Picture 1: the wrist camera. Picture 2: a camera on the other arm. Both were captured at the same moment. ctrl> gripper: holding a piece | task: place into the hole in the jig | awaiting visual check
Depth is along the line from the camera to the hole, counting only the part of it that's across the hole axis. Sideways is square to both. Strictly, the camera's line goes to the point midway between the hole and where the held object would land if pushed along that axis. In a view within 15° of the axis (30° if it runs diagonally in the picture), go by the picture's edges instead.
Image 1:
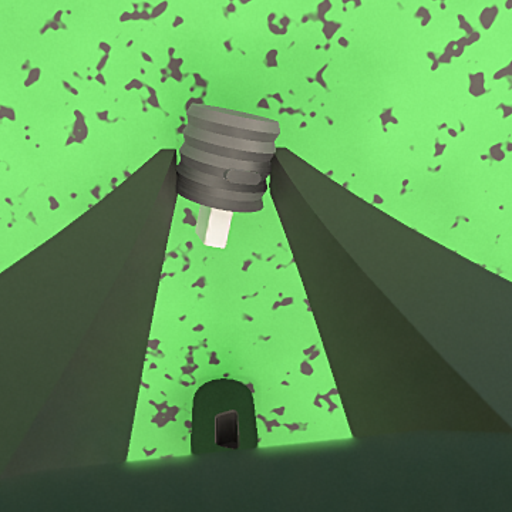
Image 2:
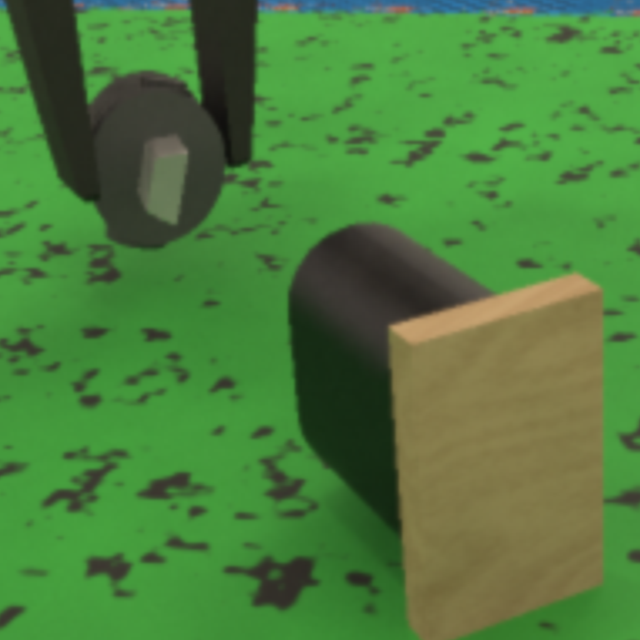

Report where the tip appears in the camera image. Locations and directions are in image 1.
[208, 238]

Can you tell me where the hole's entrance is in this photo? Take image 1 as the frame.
[226, 428]

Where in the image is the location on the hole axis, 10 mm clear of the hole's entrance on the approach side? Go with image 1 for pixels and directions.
[226, 404]

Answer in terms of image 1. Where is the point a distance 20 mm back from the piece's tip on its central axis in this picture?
[222, 173]

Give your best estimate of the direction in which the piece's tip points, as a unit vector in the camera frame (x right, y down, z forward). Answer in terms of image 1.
[-0.20, 0.96, 0.18]

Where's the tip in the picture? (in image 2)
[166, 187]

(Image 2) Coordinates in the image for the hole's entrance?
[364, 320]

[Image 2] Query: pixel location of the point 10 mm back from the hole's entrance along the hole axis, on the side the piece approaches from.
[334, 296]

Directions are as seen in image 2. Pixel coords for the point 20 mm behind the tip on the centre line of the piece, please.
[152, 161]

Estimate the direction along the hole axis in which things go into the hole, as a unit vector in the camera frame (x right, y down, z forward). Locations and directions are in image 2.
[0.44, 0.35, -0.83]

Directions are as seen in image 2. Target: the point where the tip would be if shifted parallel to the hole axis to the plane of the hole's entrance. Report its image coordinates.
[336, 325]

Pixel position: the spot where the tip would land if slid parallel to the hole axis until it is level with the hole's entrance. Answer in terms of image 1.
[213, 430]

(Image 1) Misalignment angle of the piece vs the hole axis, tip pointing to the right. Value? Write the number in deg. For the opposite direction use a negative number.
-12.2

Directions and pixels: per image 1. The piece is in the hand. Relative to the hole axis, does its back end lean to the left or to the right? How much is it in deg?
Right, 12.2°

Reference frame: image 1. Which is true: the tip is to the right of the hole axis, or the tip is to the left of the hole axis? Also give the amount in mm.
Left, 5 mm

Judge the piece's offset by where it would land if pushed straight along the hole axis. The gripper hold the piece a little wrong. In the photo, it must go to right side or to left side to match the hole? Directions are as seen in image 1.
Right side

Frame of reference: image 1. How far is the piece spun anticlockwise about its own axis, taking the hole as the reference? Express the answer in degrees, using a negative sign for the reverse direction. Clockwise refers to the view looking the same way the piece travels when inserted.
16.9

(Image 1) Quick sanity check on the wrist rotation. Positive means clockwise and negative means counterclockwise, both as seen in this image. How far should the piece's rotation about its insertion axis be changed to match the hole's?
16.9°

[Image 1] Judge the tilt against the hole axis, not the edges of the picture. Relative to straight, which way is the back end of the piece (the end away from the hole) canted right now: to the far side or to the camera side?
Far side

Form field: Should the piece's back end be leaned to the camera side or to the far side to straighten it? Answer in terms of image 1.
The back end should be leaned 4.6° to the camera side.
